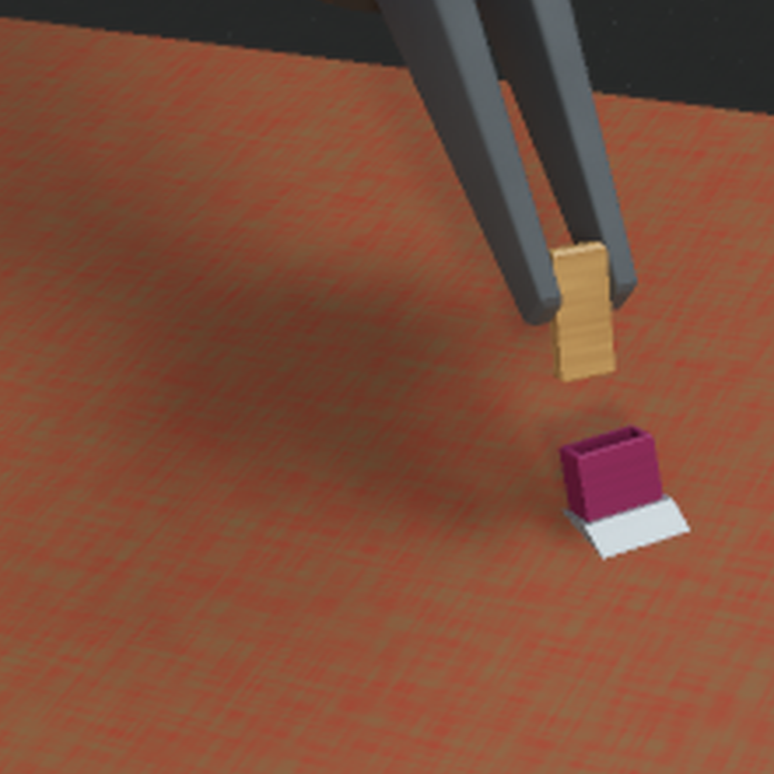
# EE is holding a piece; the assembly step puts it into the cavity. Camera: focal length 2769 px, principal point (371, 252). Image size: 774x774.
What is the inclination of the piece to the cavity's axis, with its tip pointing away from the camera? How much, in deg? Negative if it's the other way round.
0
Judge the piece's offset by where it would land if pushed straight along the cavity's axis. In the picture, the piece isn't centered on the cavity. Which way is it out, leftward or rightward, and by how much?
Leftward, 2 mm
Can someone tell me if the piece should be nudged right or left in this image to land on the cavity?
It should be nudged right.
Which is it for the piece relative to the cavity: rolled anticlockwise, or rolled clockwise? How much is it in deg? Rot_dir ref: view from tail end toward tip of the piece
Unclear from this view: probably between 23° clockwise and 6° anticlockwise. A closer look or another angle would help.
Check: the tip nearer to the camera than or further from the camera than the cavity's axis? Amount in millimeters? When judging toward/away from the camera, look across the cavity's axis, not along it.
Hard to tell from this view: somewhere between 2 mm further and 14 mm further. A closer look or another angle would help.
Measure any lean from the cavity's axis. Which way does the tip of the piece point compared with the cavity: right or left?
Left
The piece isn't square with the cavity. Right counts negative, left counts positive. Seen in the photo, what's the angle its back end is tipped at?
-5°
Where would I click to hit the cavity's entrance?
(605, 440)
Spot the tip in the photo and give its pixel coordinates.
(584, 376)
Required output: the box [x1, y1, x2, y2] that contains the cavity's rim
[567, 427, 643, 454]
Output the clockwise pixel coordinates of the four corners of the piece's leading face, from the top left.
(559, 380), (605, 371), (609, 373), (564, 382)
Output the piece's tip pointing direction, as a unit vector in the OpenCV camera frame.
[0.09, 0.96, 0.25]
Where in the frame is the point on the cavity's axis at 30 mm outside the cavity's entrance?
(585, 322)
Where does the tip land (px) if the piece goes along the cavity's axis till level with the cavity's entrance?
(594, 436)
